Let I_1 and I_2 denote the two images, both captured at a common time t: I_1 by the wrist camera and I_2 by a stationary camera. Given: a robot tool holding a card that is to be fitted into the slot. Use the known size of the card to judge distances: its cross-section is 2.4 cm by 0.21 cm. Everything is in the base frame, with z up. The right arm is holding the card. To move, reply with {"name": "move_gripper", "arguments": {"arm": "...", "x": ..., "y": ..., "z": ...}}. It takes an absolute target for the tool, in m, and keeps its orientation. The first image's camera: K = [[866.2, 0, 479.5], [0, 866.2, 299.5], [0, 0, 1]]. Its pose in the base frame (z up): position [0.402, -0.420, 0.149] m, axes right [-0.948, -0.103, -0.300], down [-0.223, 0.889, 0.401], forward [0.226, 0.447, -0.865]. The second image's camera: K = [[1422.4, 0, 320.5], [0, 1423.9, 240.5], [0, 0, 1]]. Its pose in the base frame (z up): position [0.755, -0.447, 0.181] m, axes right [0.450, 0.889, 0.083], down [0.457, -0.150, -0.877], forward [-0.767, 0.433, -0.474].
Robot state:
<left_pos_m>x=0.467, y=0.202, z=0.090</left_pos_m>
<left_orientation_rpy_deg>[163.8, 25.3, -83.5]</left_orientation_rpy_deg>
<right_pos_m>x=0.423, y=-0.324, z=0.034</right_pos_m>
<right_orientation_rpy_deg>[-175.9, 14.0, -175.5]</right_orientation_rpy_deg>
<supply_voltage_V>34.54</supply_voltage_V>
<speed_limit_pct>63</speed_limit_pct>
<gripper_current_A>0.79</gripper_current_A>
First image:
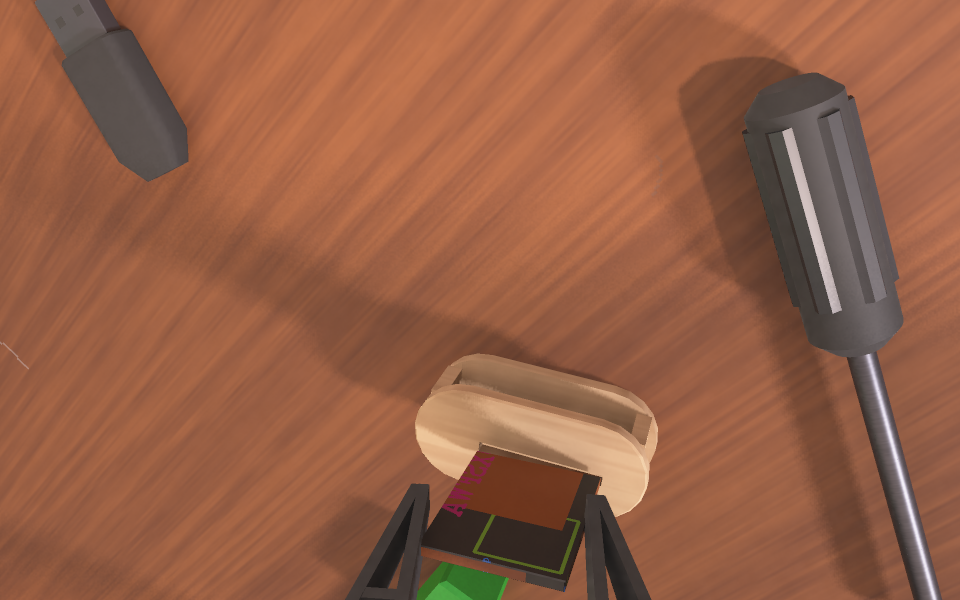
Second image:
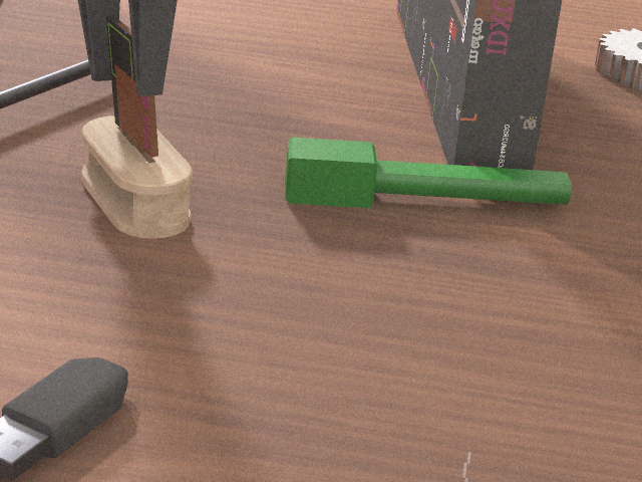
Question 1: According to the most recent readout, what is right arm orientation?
[-175.9, 14.0, -175.5]
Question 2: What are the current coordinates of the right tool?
x=0.423, y=-0.324, z=0.034
